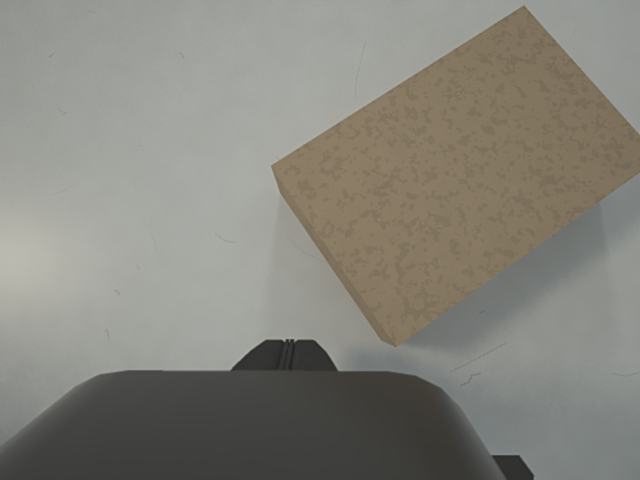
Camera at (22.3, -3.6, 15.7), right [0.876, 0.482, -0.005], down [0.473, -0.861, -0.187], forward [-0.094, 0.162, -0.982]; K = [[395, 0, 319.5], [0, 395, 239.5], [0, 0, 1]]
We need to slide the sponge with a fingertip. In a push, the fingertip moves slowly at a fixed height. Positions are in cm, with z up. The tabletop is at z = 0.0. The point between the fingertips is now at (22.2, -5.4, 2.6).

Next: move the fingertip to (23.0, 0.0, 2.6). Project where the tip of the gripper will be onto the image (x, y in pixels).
(391, 227)

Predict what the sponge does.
It slides along with almost no turn.
